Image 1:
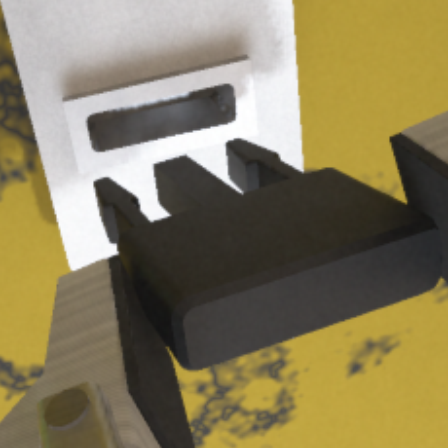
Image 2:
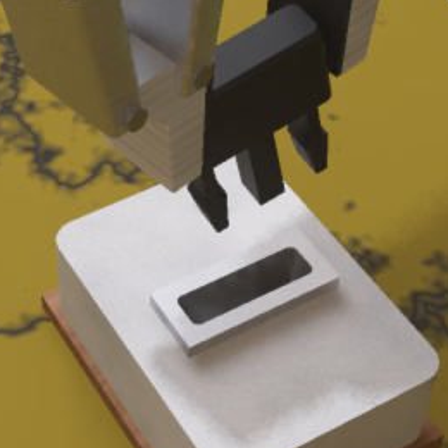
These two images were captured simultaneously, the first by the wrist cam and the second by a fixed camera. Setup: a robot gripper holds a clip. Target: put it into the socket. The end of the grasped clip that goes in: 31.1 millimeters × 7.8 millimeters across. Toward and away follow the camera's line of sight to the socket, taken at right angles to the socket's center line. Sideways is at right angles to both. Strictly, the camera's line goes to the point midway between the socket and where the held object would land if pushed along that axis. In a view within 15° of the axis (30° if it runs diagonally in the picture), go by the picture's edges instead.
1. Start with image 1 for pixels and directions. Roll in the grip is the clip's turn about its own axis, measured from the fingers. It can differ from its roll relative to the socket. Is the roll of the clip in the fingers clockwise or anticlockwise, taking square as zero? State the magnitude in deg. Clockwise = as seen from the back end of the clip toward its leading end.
clockwise, 15 degrees
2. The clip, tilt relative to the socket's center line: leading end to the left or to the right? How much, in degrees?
left, 13 degrees
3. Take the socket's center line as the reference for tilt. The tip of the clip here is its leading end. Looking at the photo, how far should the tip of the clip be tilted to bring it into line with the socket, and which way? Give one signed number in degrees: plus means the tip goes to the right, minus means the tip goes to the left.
13°
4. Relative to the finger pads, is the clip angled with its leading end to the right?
no
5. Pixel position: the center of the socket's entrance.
(161, 118)
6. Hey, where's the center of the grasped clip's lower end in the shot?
(170, 178)
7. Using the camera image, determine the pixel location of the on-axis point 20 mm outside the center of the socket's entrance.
(177, 150)
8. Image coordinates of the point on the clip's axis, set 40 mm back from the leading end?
(299, 284)
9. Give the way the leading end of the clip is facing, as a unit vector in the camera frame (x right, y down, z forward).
[-0.23, -0.39, 0.89]
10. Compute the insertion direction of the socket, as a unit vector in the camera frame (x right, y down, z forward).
[0.00, -0.45, 0.89]
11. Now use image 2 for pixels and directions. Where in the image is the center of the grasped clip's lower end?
(263, 188)
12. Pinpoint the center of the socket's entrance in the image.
(245, 284)
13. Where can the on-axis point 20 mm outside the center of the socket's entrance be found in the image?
(251, 227)
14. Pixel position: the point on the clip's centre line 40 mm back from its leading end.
(236, 68)
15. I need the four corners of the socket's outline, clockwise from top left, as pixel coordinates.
(174, 298), (292, 244), (315, 271), (195, 327)
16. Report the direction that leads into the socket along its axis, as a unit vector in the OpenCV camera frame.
[0.03, 0.72, 0.70]
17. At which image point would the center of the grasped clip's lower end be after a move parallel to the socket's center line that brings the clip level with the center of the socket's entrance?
(254, 277)
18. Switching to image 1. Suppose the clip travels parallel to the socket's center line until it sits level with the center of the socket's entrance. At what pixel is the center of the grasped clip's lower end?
(148, 125)
